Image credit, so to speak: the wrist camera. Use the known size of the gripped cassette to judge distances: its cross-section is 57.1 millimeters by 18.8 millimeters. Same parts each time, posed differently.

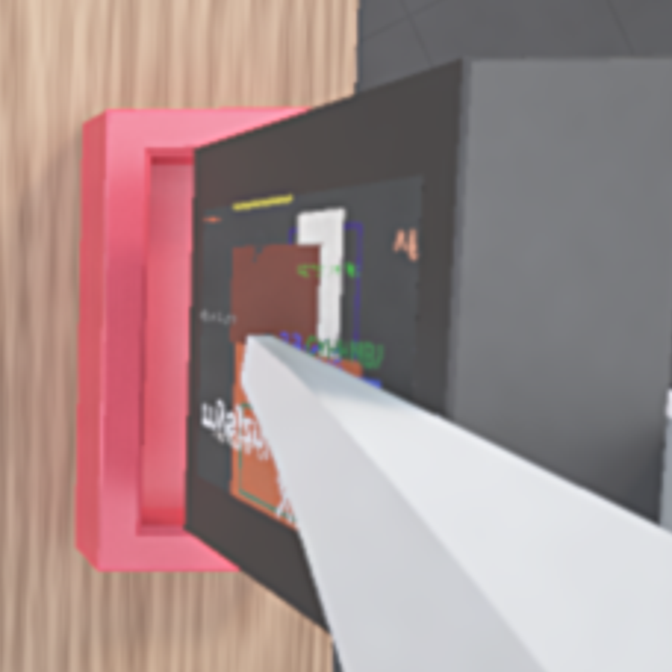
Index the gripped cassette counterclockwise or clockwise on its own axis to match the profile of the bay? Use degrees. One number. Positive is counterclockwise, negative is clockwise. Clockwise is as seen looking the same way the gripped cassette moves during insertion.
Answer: 0
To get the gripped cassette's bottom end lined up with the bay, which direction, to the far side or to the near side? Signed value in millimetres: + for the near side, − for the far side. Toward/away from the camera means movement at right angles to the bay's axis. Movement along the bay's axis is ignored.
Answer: -0.4
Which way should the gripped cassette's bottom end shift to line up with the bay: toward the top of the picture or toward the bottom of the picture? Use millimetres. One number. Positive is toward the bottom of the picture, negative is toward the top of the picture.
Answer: 1.4
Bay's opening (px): (218, 344)
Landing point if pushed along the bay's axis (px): (218, 335)

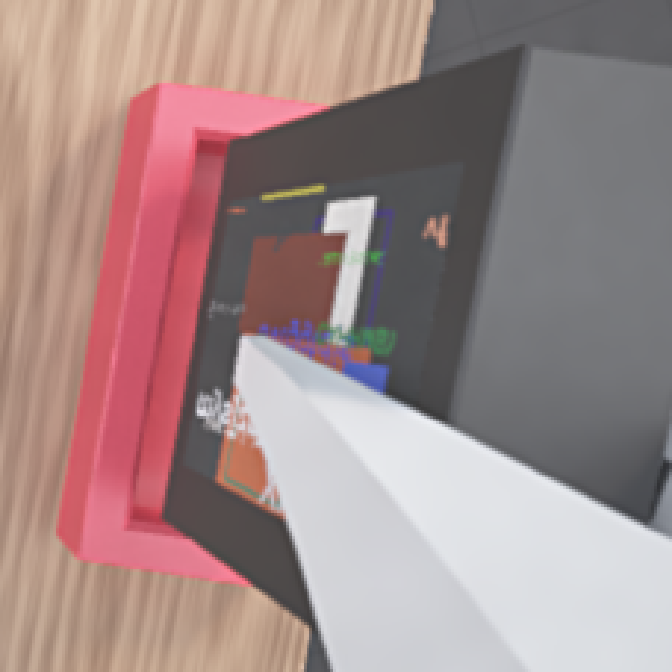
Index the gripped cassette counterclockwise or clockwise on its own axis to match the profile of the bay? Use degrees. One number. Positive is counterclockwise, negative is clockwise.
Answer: 0
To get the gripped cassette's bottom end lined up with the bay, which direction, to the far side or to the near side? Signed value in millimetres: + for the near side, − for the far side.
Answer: 0.0
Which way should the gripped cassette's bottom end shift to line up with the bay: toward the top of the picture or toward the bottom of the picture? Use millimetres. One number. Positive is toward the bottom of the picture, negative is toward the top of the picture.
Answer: 0.8
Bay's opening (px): (237, 343)
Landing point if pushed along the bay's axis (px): (239, 338)

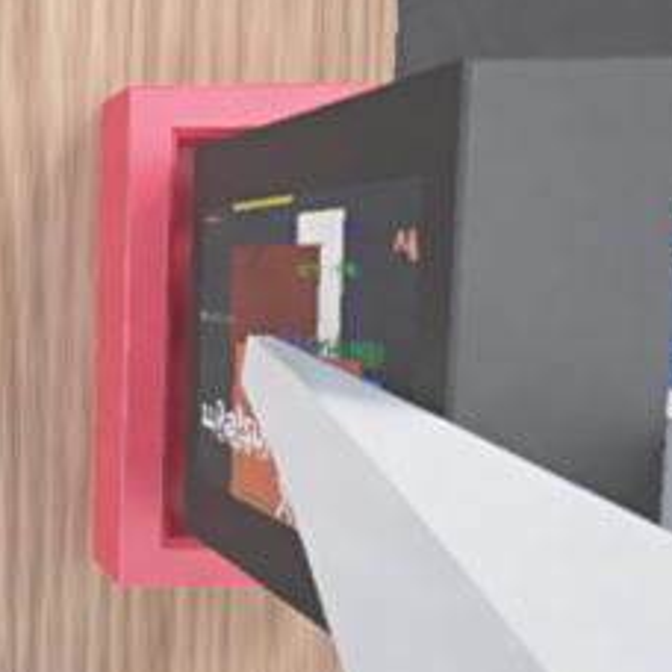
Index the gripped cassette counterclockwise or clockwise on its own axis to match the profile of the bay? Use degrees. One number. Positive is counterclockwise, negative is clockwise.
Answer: 0
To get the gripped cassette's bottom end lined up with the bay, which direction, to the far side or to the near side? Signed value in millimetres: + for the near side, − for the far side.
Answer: 0.0
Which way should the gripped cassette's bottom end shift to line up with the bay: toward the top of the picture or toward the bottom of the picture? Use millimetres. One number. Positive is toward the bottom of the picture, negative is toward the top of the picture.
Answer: 0.0
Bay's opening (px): (250, 341)
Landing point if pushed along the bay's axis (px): (250, 341)

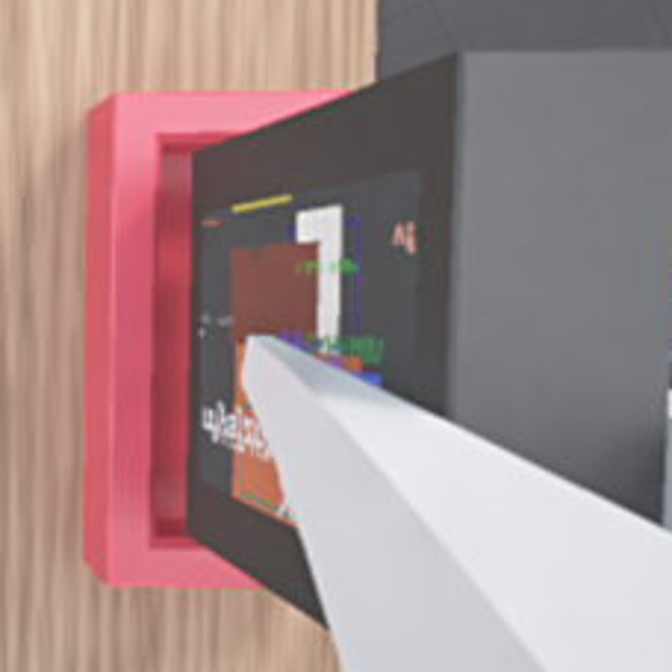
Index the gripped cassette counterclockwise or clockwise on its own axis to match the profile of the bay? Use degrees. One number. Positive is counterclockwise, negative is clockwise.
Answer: 0
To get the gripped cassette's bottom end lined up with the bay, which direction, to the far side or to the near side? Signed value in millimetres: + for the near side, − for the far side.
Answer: 1.4
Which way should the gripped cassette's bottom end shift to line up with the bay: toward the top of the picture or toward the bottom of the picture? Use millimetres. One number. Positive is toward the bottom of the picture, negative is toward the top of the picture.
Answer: 0.0
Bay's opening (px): (235, 343)
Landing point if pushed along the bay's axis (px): (244, 344)

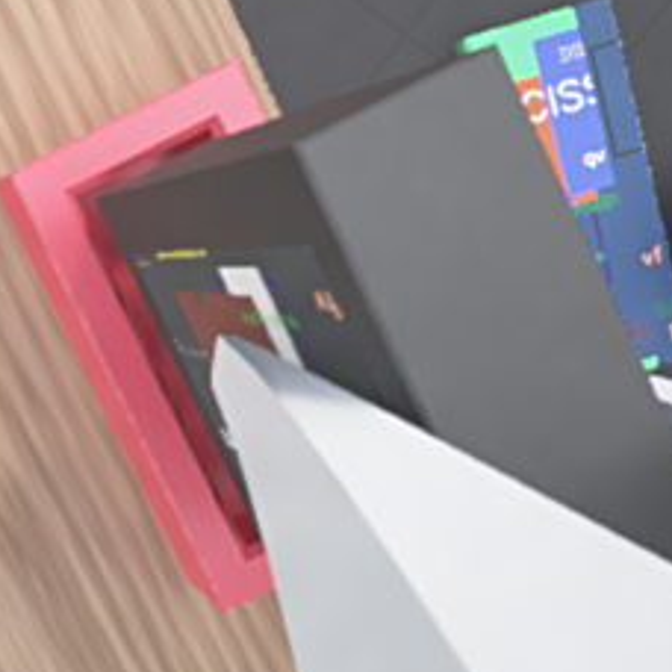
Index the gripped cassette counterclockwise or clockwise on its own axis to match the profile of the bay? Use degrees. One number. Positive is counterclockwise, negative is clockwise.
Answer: 0
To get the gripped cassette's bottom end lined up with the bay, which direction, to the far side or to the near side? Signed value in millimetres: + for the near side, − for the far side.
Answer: -0.2
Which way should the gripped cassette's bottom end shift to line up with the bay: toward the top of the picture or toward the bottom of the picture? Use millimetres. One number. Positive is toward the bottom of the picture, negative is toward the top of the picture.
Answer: 0.0
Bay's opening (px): (231, 341)
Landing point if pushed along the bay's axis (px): (230, 341)

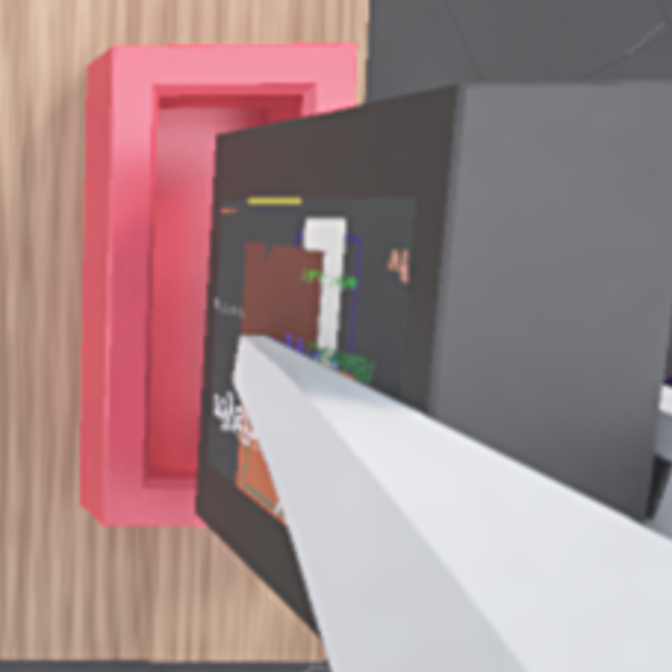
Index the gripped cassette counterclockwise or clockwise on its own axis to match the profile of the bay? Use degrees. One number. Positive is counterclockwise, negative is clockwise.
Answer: 0
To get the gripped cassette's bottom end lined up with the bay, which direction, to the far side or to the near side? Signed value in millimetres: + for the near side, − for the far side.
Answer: 3.5
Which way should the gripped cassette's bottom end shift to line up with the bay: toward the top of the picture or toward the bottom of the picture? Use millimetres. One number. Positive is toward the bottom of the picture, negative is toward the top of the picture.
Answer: -5.5
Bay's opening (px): (228, 289)
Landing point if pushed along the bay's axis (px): (246, 326)

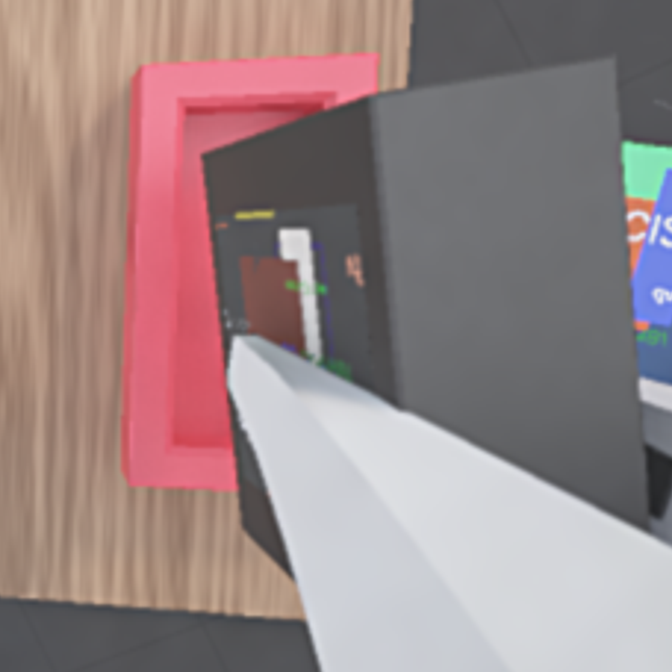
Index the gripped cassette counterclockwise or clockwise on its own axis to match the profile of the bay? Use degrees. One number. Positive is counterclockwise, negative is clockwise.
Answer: -8
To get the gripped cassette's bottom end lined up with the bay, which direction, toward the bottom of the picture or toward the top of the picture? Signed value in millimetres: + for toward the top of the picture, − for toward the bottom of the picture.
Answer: 7.2
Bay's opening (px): (247, 280)
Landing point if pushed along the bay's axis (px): (246, 321)
